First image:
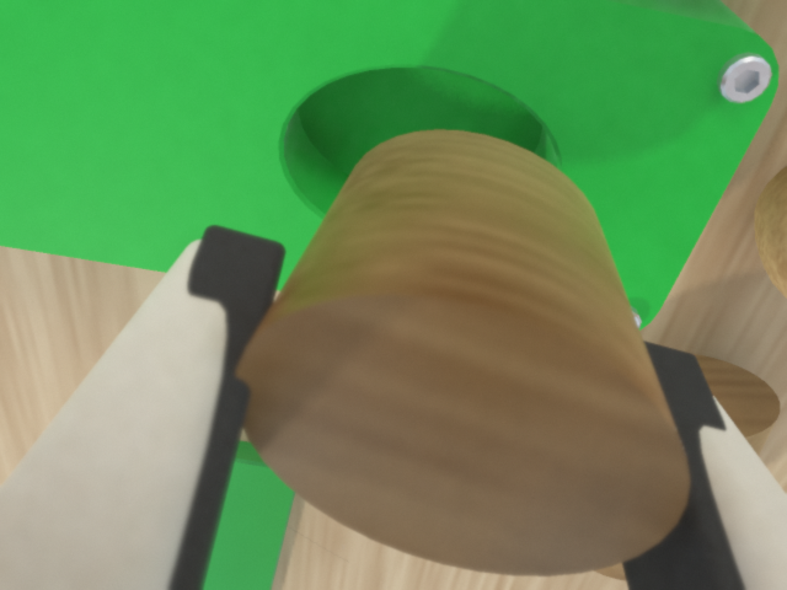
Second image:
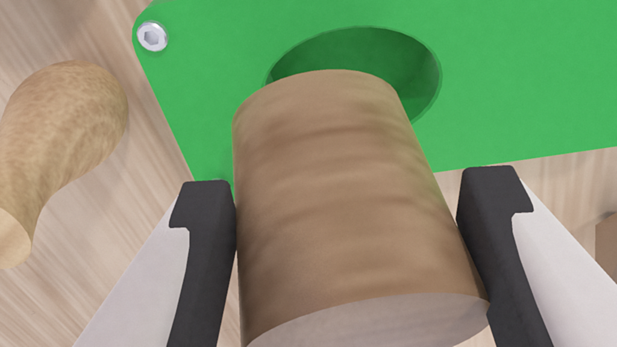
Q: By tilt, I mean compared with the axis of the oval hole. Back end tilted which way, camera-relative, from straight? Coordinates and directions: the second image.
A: Away from the camera.

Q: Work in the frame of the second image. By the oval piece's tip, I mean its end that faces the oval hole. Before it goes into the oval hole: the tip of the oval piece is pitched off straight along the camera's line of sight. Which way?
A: Toward the lens

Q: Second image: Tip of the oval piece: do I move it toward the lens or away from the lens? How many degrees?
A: Away from the lens, 9°

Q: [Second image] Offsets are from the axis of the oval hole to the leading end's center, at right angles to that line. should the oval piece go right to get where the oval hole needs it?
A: yes

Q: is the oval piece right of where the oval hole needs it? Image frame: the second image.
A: no

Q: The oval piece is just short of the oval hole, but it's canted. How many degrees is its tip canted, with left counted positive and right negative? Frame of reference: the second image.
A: +9°

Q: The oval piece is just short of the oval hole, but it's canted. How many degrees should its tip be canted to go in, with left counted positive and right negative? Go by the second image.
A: -9°

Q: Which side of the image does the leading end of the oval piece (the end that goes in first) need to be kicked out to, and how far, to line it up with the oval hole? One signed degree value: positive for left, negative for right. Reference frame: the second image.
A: -9°

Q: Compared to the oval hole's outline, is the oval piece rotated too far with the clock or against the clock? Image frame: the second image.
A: with
